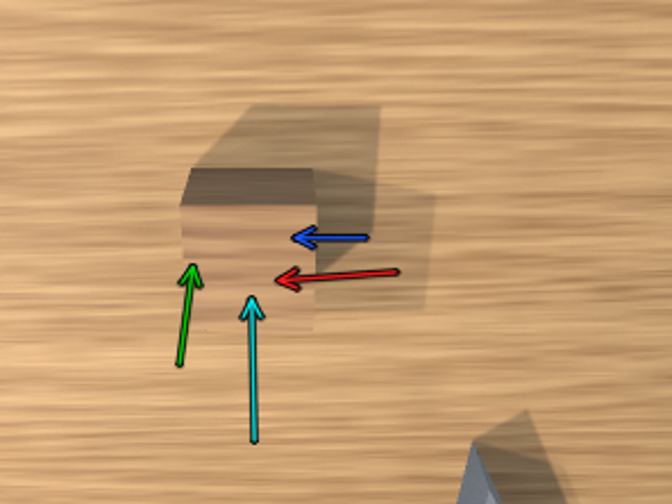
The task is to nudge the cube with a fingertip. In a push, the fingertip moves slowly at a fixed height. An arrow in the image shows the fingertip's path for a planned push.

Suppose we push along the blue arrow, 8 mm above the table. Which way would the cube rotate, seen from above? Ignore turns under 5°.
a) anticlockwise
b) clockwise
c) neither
c
